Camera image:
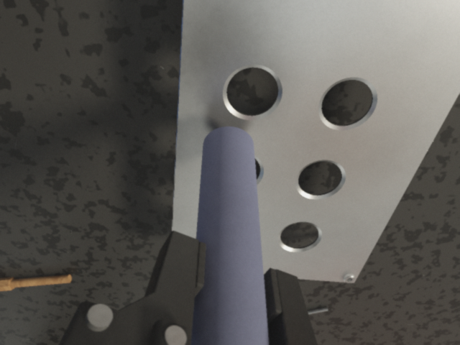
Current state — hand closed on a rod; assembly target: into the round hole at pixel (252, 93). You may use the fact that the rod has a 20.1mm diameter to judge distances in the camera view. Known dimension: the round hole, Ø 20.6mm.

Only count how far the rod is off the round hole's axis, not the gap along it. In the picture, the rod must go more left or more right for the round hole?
More right
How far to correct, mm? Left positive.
-11 mm
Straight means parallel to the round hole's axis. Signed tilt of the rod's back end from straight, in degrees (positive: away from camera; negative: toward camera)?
+9°
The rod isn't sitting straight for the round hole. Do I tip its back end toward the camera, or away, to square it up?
Toward
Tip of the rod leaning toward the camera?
Yes
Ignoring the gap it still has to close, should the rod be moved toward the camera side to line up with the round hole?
Yes
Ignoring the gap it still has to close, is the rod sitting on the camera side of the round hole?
No
